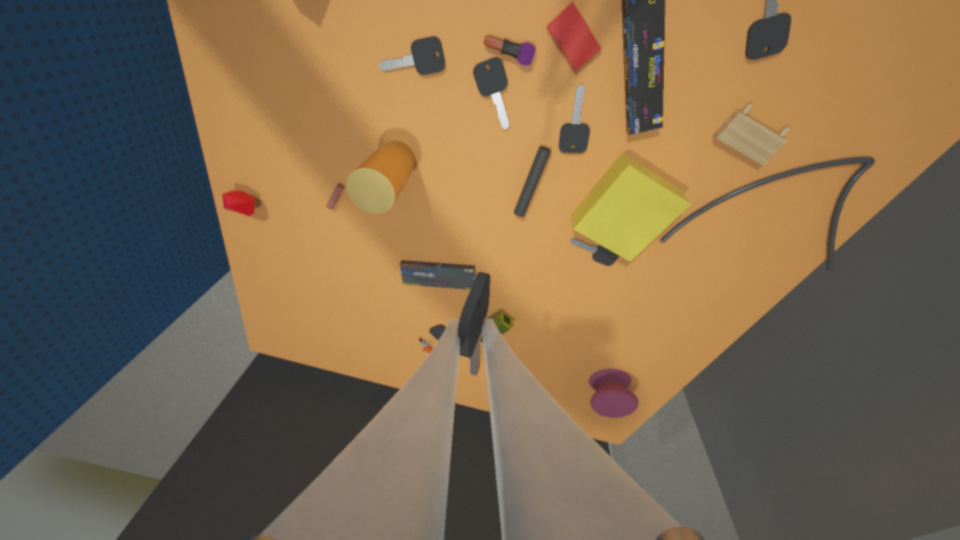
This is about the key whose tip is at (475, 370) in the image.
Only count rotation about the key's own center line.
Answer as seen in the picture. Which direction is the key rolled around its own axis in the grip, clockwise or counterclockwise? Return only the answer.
Clockwise
